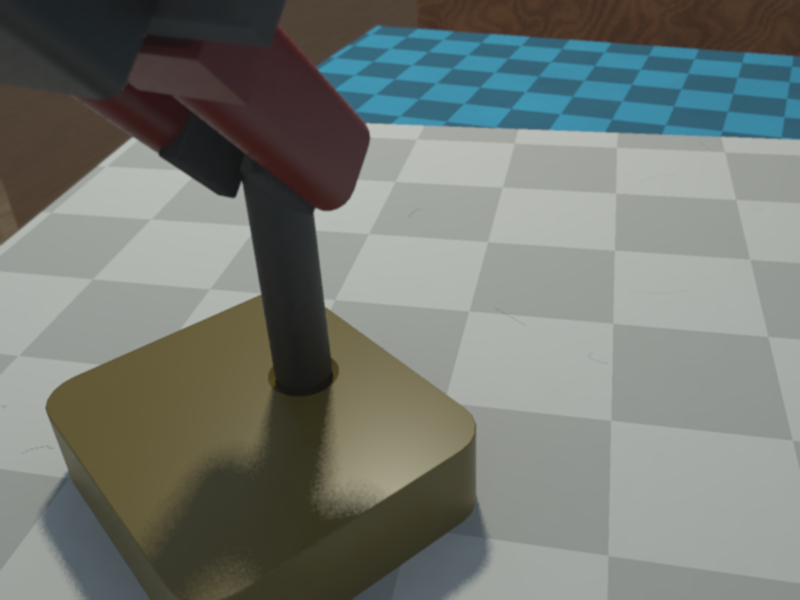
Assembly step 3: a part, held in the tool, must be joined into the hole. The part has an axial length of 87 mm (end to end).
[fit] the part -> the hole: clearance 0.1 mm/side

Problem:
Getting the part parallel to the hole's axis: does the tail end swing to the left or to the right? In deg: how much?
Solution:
0°
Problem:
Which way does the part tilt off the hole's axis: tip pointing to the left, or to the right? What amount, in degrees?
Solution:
0°
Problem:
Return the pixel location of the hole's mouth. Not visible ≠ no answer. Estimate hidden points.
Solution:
(303, 373)
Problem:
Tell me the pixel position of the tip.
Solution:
(303, 369)
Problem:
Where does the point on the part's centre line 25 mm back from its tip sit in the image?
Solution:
(292, 295)
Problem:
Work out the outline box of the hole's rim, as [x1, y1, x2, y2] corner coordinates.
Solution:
[274, 355, 332, 392]
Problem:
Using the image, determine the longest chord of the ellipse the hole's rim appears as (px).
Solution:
59
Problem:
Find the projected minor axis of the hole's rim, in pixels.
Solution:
36
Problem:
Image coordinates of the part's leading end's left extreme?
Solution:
(274, 374)
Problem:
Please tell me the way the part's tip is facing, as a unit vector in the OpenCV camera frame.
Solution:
[0.05, 0.83, 0.56]
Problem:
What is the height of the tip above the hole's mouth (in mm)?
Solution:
1
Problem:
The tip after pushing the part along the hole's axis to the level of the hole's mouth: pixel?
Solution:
(303, 373)
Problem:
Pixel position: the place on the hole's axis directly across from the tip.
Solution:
(303, 369)
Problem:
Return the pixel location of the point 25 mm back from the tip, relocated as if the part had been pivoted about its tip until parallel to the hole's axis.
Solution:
(292, 295)
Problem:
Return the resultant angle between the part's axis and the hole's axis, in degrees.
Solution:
0
